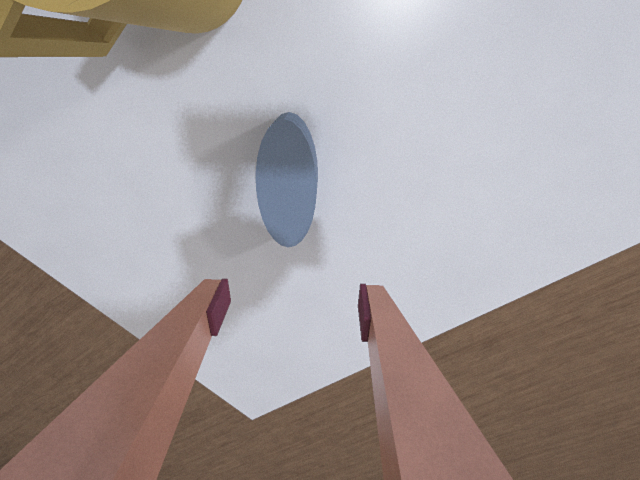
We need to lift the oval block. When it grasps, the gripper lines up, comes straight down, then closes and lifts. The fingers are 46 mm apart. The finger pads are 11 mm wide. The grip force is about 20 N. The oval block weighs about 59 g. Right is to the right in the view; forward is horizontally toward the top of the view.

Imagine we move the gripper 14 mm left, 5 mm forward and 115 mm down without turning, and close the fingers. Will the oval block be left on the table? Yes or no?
No

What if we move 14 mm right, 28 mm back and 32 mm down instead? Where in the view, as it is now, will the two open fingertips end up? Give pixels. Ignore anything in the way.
[283, 293] and [378, 297]

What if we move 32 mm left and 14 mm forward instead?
[131, 256] and [267, 260]

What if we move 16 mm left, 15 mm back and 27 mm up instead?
[160, 380] and [308, 386]
